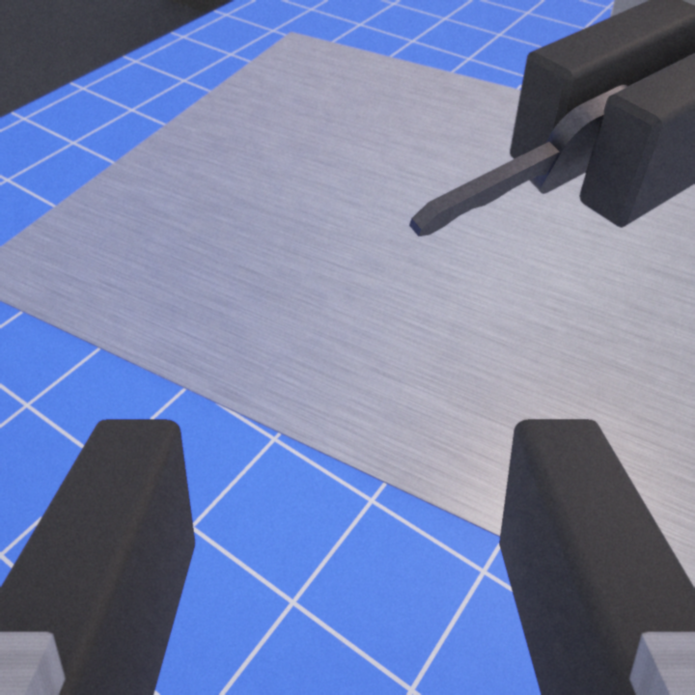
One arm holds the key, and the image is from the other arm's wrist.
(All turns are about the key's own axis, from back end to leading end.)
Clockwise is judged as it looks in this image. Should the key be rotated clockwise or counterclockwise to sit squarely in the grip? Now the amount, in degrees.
counterclockwise, 15.7°
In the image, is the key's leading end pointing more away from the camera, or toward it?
toward
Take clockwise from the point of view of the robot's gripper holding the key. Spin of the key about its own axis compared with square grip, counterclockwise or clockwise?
counterclockwise
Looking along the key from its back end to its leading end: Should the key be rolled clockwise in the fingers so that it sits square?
yes
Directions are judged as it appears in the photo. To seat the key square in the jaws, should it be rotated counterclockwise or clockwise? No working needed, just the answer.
counterclockwise
